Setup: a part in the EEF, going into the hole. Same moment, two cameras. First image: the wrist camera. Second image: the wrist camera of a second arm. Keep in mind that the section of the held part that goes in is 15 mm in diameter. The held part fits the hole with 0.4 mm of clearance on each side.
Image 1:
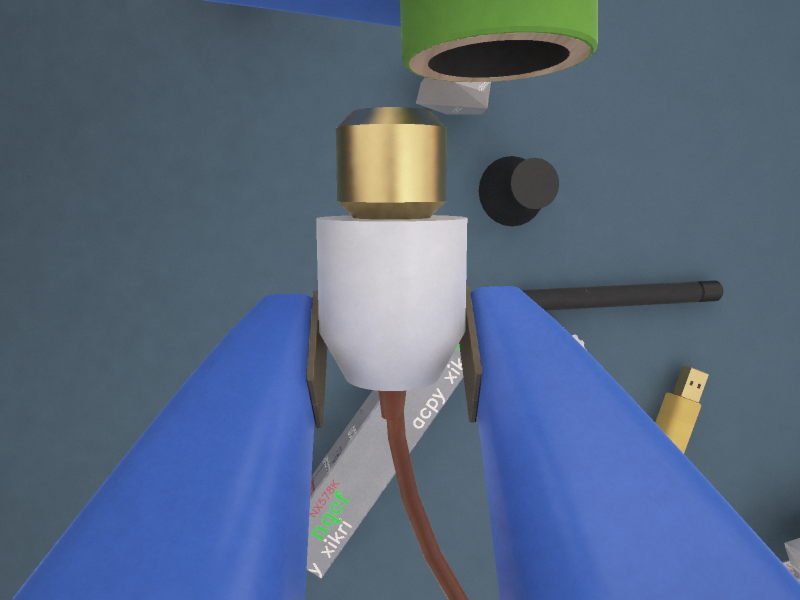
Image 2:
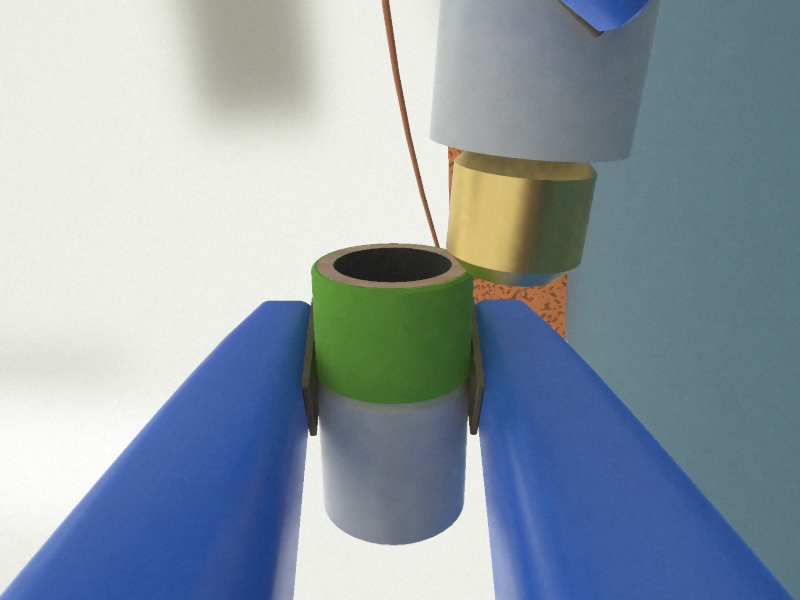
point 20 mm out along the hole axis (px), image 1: (500, 239)
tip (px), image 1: (391, 112)
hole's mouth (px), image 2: (392, 263)
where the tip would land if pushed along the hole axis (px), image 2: (508, 293)
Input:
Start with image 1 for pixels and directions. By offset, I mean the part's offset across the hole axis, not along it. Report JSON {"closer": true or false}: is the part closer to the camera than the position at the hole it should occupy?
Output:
{"closer": false}
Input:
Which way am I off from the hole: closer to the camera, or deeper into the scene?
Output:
Deeper into the scene.
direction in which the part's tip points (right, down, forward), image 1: [0.00, -0.98, -0.18]
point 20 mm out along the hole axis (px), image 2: (391, 105)
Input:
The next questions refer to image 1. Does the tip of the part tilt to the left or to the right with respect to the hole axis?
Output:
right
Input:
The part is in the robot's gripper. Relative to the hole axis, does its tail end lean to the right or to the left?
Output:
left
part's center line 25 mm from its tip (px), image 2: (543, 29)
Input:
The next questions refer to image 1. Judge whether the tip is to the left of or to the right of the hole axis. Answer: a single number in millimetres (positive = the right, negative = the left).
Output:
-13.1
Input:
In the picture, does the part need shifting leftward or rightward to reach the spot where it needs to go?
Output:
It needs shifting rightward.
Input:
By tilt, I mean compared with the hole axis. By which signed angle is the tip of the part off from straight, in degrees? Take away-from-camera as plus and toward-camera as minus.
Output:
-3.6°
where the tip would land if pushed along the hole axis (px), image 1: (390, 90)
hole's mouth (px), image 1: (497, 60)
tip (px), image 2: (509, 270)
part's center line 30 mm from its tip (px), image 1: (392, 331)
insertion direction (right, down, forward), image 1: [-0.03, -0.99, -0.11]
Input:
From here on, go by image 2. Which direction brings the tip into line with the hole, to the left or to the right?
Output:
left
